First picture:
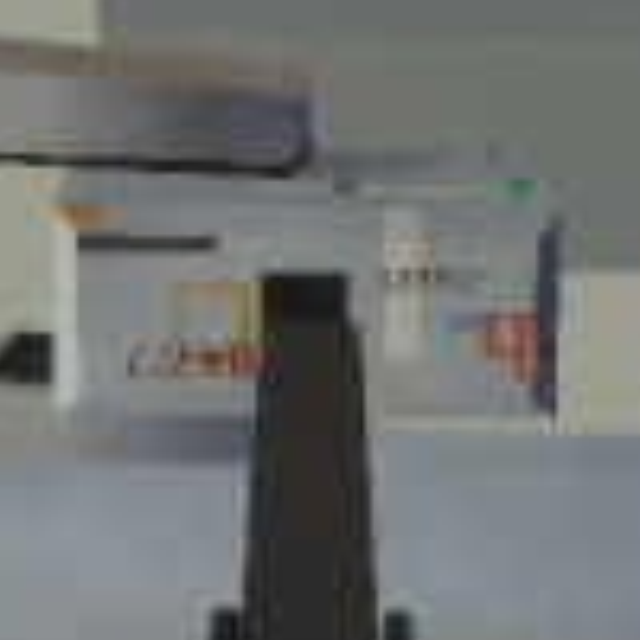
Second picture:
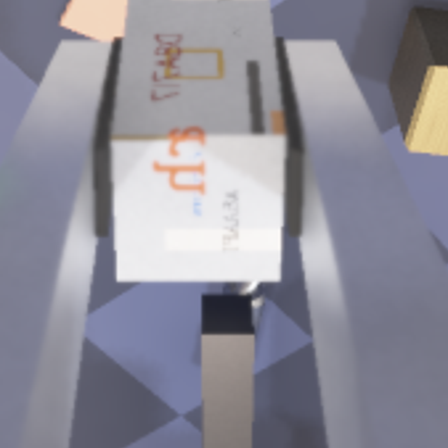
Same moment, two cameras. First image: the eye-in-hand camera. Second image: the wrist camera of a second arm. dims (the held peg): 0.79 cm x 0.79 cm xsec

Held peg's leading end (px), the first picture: (309, 371)
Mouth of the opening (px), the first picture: (303, 316)
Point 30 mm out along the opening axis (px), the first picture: (300, 430)
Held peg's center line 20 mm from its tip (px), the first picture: (309, 459)
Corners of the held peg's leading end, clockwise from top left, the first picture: (260, 322), (360, 324), (358, 419), (259, 417)
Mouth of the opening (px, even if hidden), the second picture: (200, 172)
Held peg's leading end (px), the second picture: (227, 313)
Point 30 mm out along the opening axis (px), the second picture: (200, 328)
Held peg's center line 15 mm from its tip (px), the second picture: (226, 384)
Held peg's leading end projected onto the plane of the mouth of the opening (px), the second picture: (229, 169)
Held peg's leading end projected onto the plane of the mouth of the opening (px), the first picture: (311, 272)
